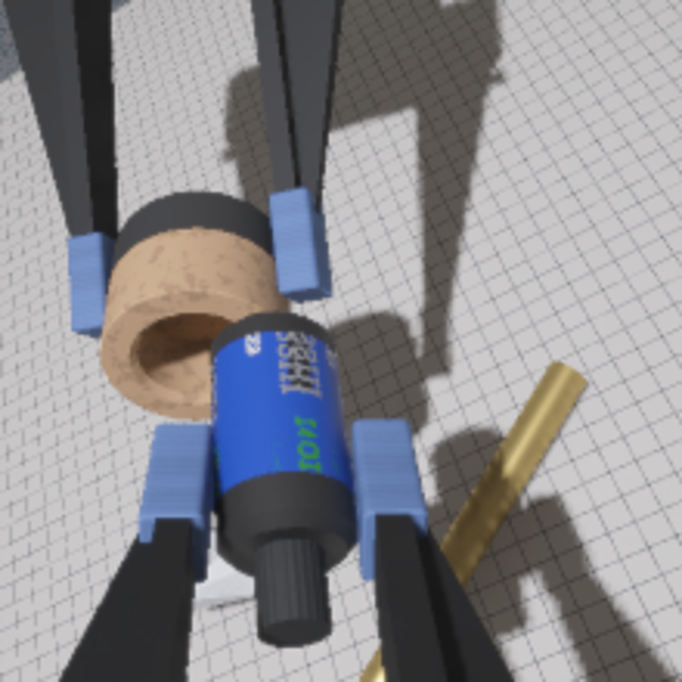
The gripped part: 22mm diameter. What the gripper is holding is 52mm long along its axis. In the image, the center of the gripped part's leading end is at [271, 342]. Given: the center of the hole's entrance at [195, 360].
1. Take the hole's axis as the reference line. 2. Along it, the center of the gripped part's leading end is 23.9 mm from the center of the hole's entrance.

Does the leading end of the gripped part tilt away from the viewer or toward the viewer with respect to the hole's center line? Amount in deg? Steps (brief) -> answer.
If it were straight, the gripped part would be seen about 46° from end-on
It's seen about 53° from end-on
Its rear end leans 53 - 46 = 7° away from the viewer, so its leading end points toward the viewer
Final answer: 7° toward
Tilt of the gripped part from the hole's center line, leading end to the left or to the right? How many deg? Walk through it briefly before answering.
Leading end at [271, 342]
50 mm back along its center line: [294, 617]
If it were straight, that would be at [277, 598]
The difference has a component of 18.9 px to the right
At about 7.02 px/mm, that's 18.9 / 7.02 = 2.7 mm
Its rear end leans asin(2.7 / 50) = 3° that way, so its leading end points to the left
Final answer: 3° left
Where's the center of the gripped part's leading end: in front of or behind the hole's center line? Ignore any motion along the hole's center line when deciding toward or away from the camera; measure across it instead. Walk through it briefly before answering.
Leading end at [271, 342], hole at [195, 360]
Gap along the axis ≈ 23.9 mm
Pushed straight in, it lands at [269, 255]
Its miss has a component of 106.3 px toward the viewer
Scale that way ≈ 3.53 px/mm
Offset = 106.3 / 3.53 = 30.1 mm
Final answer: in front
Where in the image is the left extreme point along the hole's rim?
[136, 359]
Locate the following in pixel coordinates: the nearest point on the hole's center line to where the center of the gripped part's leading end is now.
[191, 448]
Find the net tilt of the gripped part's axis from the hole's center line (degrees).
8
